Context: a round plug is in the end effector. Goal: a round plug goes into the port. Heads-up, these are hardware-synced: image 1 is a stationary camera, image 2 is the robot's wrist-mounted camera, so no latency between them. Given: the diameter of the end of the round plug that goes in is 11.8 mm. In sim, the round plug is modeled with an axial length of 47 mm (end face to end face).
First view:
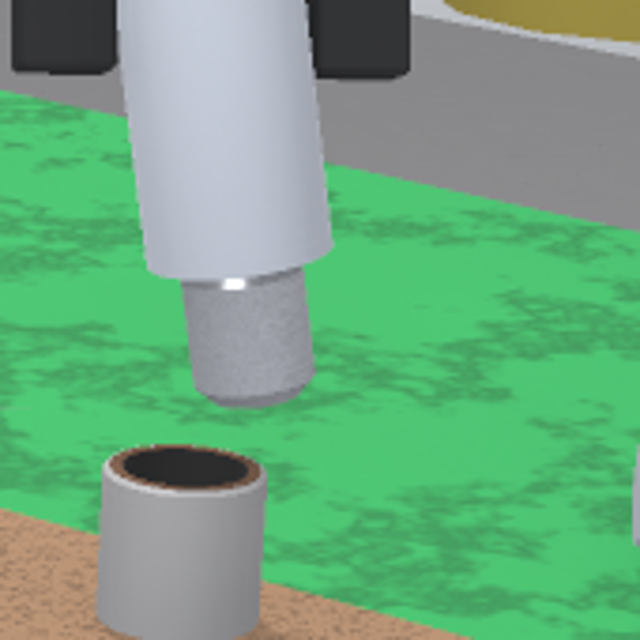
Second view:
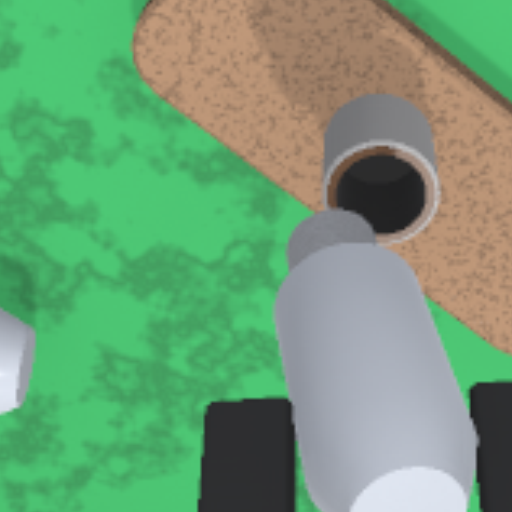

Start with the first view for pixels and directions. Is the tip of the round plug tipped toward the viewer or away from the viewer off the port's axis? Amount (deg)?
0°

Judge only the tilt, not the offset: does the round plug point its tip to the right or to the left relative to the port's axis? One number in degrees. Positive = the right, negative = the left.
10

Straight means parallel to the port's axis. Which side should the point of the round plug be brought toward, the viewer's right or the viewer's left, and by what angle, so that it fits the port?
The viewer's left, 10°

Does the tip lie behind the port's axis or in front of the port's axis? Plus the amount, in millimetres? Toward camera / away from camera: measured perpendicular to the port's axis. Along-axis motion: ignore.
behind, 4.0 mm

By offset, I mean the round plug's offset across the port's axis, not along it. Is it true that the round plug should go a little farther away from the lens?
No

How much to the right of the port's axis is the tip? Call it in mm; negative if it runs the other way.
6.4

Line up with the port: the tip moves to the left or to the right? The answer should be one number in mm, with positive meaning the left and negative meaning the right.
6.4

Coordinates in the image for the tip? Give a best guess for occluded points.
(256, 396)

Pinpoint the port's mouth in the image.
(185, 467)

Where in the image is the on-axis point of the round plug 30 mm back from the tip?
(219, 88)

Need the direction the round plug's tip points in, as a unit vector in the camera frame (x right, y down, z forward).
[0.11, 0.93, 0.34]

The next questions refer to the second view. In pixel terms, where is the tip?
(329, 241)

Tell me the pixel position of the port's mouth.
(381, 195)

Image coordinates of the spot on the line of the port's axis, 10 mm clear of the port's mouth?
(383, 235)

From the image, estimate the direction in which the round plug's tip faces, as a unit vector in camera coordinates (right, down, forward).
[-0.18, -0.34, 0.92]

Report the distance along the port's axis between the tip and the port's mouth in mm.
6.3 mm

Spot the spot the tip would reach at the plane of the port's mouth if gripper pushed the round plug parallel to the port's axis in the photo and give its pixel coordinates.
(329, 215)

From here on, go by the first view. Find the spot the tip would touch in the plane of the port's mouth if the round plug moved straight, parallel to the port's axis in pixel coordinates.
(252, 459)

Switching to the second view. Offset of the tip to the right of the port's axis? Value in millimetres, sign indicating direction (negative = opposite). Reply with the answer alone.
-6.9

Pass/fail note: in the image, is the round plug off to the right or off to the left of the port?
Off to the left
